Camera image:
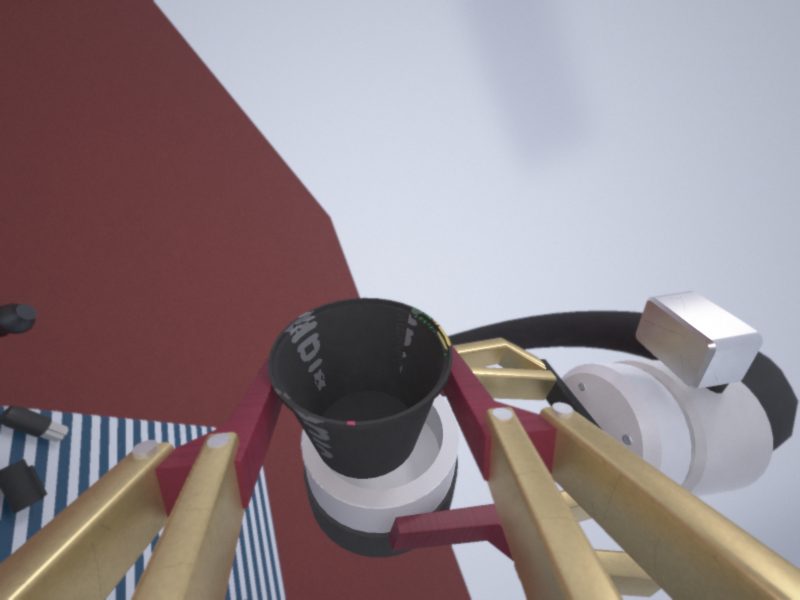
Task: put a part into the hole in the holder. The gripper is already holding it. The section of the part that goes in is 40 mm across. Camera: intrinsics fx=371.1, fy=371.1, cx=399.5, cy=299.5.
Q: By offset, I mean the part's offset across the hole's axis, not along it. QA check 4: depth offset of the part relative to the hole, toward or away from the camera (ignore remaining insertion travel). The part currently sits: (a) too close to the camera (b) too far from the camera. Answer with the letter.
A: a
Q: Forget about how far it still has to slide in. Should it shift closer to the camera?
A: No
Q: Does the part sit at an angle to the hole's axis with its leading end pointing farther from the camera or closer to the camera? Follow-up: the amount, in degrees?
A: 0.0°
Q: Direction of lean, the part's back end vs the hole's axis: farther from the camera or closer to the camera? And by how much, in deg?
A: 0.0°
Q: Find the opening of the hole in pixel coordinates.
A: [380, 428]
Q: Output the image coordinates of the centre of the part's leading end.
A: [366, 429]
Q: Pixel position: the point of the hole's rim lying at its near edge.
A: [384, 489]
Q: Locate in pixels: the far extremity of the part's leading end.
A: [365, 390]
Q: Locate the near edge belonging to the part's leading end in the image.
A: [367, 478]
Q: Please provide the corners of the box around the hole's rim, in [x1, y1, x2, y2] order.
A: [317, 381, 443, 489]
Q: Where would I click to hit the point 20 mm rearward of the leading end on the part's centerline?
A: [364, 395]
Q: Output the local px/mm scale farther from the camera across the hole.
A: 2.1
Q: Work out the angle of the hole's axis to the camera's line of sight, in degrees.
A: 36.3
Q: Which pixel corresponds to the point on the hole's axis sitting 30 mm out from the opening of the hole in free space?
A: [379, 377]
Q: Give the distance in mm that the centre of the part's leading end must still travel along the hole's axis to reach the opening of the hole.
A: 6.1 mm
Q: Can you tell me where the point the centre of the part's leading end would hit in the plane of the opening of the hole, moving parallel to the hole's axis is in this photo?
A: [367, 439]
